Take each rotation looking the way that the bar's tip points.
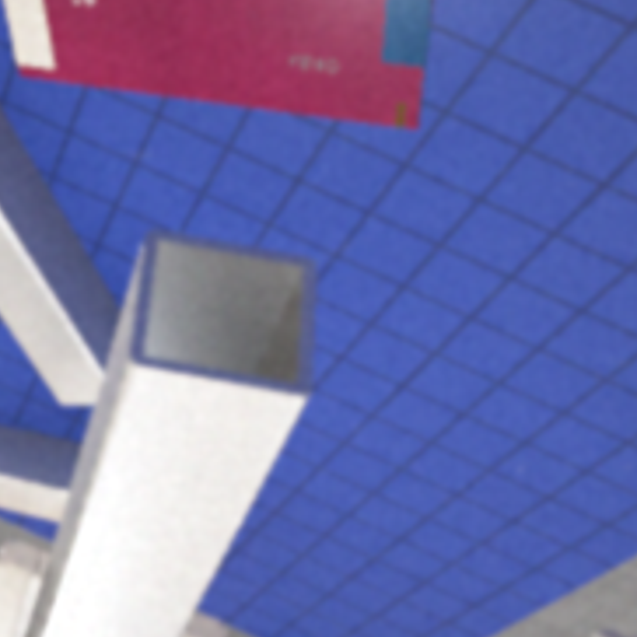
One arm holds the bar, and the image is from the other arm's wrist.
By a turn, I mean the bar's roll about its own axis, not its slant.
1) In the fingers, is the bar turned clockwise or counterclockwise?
clockwise

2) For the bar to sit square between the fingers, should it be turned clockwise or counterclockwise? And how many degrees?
counterclockwise, 13°
